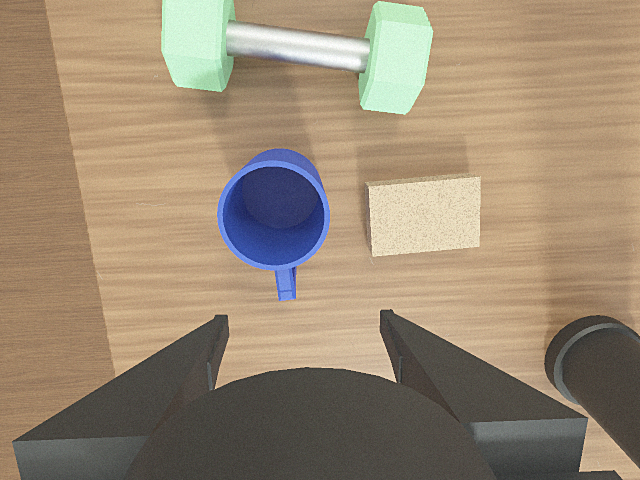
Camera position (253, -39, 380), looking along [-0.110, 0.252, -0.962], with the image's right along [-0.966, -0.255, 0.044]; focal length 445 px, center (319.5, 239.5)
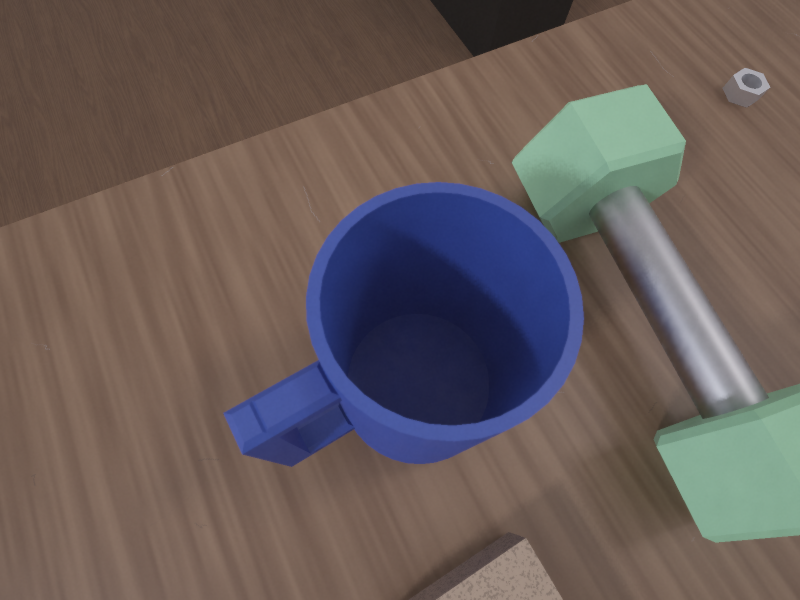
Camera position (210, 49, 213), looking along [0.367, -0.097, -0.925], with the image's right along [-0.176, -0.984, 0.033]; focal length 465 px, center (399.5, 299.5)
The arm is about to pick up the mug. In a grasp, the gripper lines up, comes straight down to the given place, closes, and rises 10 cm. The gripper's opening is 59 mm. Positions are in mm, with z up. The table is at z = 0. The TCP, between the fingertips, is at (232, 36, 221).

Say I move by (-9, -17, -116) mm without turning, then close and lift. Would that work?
No.

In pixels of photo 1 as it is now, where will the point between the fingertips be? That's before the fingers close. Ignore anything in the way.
(323, 220)

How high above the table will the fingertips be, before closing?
105 mm
